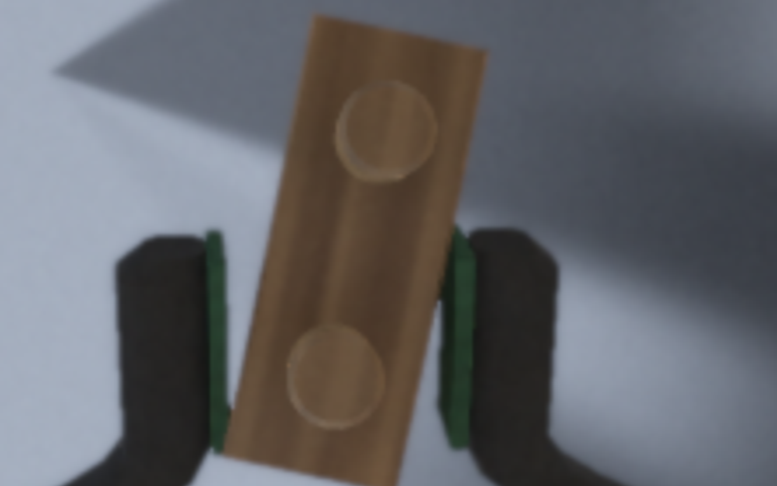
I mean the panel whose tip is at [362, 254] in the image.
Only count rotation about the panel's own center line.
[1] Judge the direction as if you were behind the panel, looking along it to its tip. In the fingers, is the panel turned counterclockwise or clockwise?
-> Counterclockwise
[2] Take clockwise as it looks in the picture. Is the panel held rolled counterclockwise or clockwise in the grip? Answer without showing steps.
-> Clockwise
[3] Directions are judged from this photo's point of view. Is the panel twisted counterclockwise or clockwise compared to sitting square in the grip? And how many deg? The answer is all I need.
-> Clockwise, 13°
